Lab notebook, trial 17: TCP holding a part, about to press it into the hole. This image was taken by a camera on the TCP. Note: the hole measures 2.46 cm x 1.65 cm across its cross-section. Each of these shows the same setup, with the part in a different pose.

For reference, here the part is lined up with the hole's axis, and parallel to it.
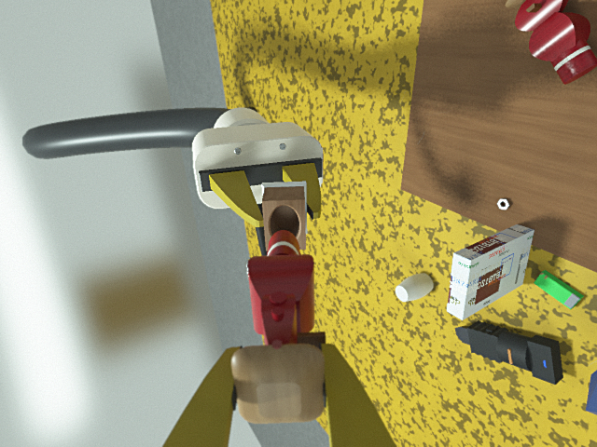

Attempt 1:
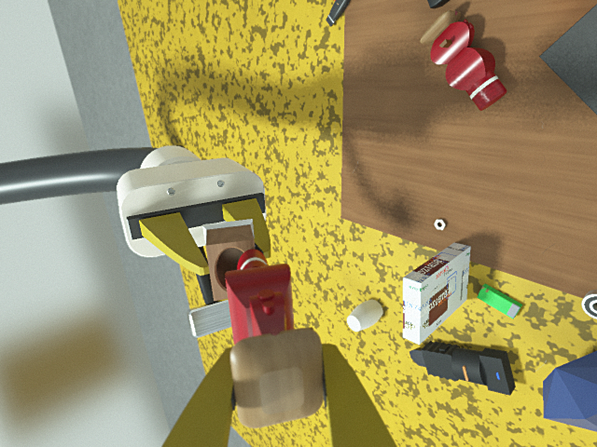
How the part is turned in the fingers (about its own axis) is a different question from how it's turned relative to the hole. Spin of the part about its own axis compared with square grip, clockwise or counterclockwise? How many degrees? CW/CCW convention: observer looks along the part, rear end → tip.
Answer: Counterclockwise, 1 deg
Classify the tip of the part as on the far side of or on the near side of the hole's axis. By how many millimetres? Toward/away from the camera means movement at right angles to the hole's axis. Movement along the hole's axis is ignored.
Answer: Far side, 1 mm
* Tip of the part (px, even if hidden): (253, 270)
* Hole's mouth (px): (233, 270)

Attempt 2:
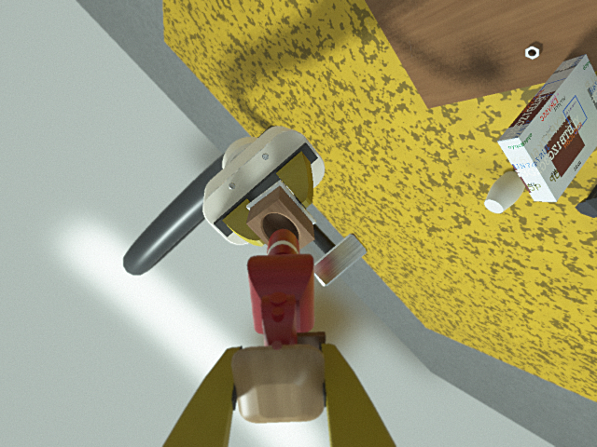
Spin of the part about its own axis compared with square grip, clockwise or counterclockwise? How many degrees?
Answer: 0 deg
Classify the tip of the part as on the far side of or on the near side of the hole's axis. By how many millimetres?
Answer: Near side, 2 mm
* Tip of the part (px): (283, 249)
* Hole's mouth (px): (280, 231)

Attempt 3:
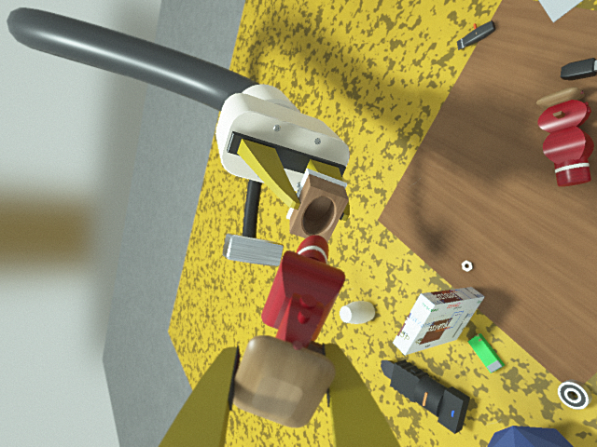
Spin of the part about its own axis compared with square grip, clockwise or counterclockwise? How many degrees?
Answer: Clockwise, 20 deg
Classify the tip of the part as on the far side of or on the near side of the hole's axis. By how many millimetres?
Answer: Far side, 5 mm
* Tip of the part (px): (312, 254)
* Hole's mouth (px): (318, 216)

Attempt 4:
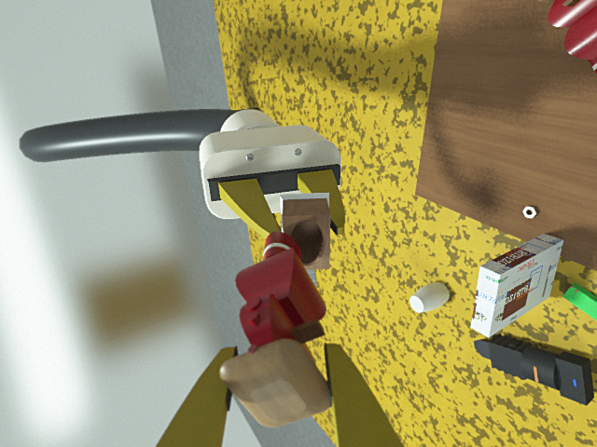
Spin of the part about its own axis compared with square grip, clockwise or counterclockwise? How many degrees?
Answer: Counterclockwise, 25 deg
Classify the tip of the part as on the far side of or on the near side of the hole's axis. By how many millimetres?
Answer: Far side, 2 mm
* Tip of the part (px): (283, 250)
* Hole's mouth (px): (306, 243)

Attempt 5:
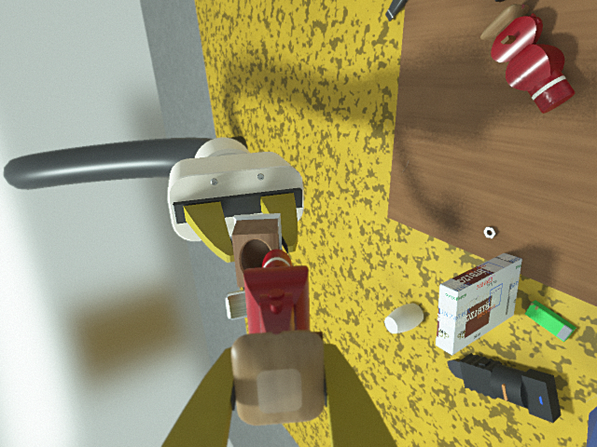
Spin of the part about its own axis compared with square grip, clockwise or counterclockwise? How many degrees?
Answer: 0 deg
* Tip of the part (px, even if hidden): (277, 270)
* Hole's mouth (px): (256, 261)

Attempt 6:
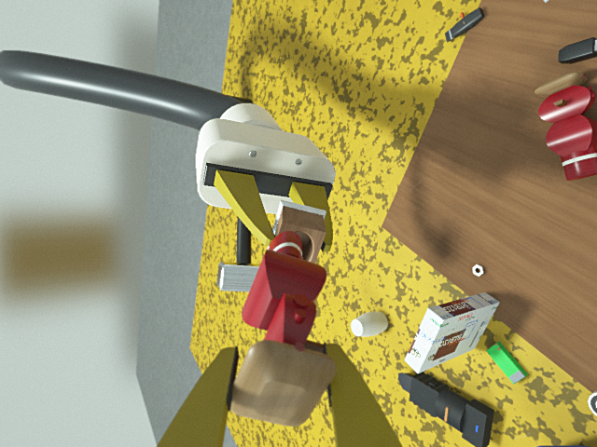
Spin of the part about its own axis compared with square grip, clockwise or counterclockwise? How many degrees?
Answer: Clockwise, 23 deg
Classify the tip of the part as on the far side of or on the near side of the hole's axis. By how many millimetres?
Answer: Near side, 7 mm
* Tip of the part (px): (284, 250)
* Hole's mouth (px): (296, 252)
